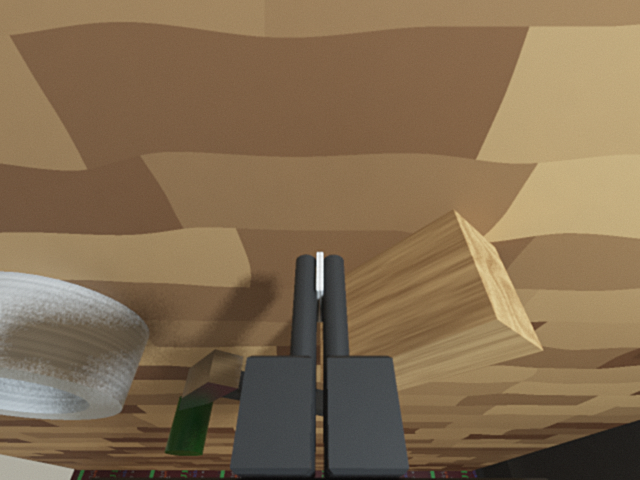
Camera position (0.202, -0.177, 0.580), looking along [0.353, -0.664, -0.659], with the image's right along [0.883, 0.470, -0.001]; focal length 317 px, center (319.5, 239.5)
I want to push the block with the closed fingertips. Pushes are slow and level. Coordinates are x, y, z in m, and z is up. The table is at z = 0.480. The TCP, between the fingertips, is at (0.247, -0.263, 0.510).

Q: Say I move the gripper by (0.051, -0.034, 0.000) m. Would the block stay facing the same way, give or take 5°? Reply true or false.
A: false

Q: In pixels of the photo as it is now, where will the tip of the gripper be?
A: (377, 333)

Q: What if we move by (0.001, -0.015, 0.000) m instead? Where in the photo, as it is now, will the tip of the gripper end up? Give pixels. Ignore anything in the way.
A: (305, 290)

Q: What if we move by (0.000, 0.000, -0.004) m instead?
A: (319, 263)

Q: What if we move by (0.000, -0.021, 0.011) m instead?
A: (295, 320)

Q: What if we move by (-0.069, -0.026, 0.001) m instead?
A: (112, 256)

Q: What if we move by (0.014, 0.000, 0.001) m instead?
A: (351, 282)

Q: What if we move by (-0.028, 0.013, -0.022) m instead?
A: (268, 181)

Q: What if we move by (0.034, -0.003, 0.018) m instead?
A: (395, 337)
